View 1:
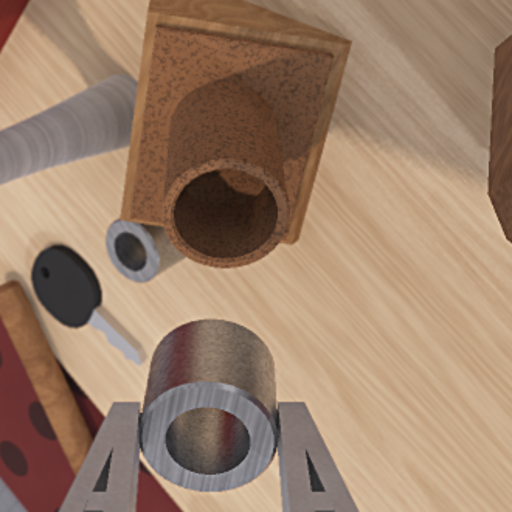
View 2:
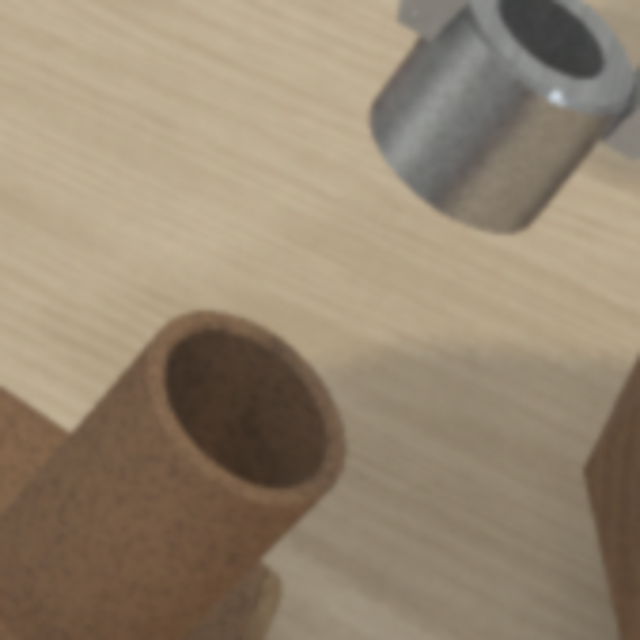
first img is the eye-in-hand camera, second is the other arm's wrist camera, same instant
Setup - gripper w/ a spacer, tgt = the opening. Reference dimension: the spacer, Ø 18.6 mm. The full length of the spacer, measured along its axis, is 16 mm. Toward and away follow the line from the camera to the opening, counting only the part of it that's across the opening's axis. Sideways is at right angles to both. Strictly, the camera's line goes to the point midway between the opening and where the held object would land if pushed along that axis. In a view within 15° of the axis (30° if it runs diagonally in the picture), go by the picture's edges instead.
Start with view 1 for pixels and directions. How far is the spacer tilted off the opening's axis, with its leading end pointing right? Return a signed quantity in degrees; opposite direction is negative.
2

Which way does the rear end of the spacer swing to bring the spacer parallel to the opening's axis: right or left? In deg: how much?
2° right

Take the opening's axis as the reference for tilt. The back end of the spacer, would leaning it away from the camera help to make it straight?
Yes

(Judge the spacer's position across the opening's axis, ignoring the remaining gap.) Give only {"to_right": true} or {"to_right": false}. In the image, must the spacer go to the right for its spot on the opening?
{"to_right": true}

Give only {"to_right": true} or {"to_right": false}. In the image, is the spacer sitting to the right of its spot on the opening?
{"to_right": false}

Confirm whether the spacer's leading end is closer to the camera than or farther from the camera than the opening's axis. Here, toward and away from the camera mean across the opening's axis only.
Farther

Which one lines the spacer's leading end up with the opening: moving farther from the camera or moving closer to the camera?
Closer
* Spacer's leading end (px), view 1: (212, 372)
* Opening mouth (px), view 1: (225, 216)
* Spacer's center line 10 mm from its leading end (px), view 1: (209, 414)
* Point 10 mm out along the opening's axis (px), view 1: (226, 246)
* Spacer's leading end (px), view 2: (455, 159)
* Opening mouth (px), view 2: (249, 405)
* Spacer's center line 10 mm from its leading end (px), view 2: (516, 80)
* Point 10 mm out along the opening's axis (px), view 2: (302, 348)
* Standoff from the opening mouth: 4.1 cm
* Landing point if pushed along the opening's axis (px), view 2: (225, 409)
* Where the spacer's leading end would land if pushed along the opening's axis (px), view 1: (211, 227)

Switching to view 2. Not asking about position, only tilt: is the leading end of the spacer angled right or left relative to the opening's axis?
Right

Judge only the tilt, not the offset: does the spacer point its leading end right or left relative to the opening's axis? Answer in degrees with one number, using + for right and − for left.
5

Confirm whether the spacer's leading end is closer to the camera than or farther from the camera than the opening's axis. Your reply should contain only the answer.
Closer

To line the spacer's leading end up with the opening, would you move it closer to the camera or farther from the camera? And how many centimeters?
0.3 cm farther

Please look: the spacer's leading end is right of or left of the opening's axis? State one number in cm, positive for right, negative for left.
-0.2

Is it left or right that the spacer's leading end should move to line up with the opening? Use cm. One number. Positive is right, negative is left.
0.2
